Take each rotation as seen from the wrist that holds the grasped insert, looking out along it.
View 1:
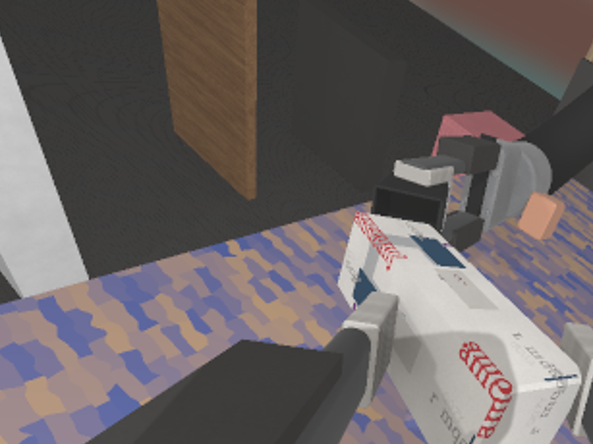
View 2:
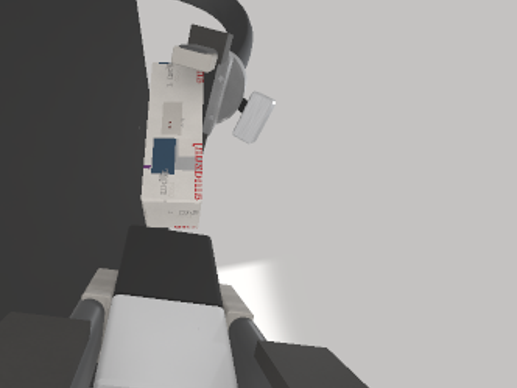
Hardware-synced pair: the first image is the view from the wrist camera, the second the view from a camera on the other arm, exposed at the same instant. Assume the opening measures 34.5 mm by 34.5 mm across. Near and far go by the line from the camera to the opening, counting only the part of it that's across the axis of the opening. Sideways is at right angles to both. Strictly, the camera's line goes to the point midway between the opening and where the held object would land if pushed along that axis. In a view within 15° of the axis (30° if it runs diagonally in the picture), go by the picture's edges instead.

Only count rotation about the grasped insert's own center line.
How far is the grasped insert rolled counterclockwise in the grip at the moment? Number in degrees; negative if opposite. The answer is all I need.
-13
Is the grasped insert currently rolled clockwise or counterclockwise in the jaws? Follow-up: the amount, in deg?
13° clockwise
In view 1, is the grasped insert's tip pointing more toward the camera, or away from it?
Away
